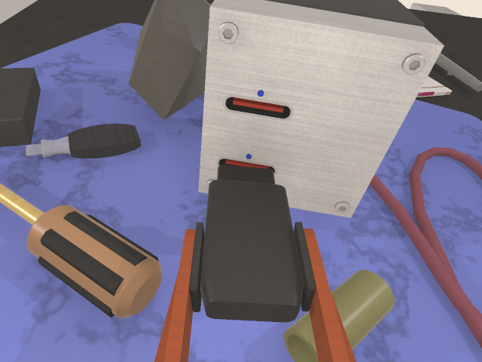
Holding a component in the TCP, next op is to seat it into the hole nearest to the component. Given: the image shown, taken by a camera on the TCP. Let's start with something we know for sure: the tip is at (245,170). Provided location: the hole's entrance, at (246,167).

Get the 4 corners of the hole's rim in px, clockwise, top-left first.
(219,157), (275,167), (273,176), (218,167)

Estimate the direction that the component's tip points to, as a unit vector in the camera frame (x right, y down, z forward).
[-0.01, -0.65, 0.76]

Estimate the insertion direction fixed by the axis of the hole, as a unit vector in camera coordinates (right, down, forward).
[0.11, -0.65, 0.75]

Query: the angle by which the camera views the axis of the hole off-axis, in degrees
39°

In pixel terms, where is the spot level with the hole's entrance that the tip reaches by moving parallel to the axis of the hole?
(246,167)

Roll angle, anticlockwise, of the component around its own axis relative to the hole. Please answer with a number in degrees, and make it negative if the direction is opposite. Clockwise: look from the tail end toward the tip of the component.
0

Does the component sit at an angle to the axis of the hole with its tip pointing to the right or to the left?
left

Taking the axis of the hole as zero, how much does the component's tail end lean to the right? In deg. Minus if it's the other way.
7

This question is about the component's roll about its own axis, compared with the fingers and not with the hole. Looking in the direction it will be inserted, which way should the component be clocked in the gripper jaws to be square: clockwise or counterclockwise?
Counterclockwise
